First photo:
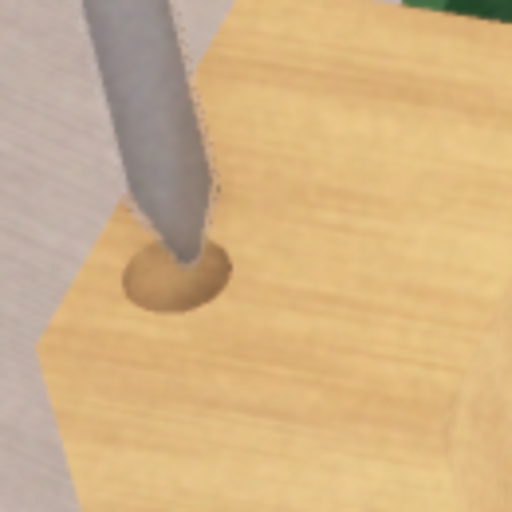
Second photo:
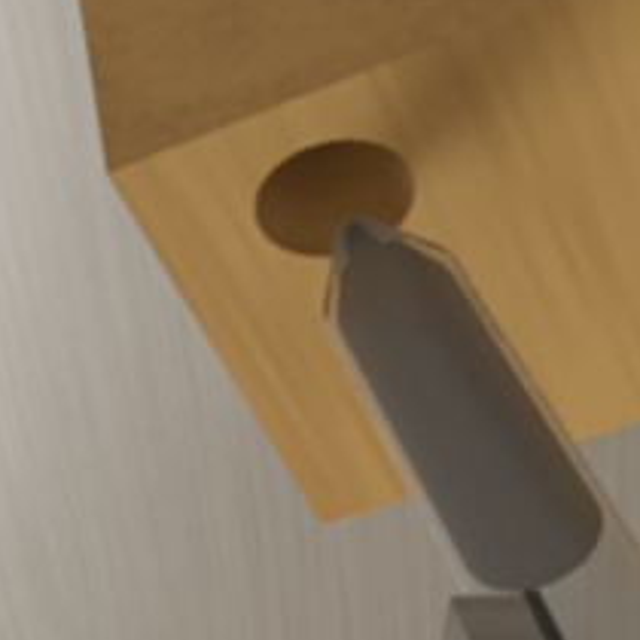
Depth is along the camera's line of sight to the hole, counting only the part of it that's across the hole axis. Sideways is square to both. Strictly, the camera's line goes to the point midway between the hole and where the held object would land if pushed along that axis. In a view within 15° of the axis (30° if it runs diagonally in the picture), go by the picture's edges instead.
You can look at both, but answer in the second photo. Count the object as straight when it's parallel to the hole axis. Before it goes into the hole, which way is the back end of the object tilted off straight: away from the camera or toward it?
The back end is tilted 8° toward the camera.

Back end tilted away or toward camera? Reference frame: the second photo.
toward

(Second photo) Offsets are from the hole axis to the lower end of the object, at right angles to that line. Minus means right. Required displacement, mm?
1 mm

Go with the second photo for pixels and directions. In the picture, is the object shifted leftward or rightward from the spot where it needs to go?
It's shifted rightward.

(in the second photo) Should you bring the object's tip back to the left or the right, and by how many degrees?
The right, 9°

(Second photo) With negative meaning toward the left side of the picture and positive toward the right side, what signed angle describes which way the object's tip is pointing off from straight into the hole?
-9°

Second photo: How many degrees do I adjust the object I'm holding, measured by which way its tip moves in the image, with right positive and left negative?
9°

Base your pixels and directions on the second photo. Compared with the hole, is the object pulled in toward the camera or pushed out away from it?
Pushed out

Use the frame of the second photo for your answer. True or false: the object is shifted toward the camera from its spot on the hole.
False

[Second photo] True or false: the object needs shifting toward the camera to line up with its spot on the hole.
True
